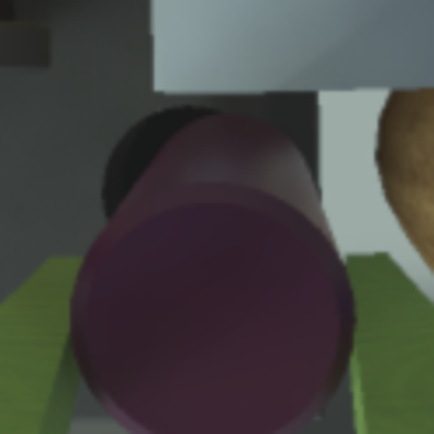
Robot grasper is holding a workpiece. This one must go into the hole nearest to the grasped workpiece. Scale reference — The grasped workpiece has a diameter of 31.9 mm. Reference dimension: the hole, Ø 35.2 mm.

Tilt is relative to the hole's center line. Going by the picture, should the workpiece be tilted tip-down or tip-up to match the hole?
tip-down
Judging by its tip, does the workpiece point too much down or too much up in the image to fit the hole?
up
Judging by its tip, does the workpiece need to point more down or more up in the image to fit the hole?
down
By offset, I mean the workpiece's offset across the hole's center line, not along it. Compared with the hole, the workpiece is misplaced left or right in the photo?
Right
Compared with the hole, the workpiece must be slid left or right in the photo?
Left
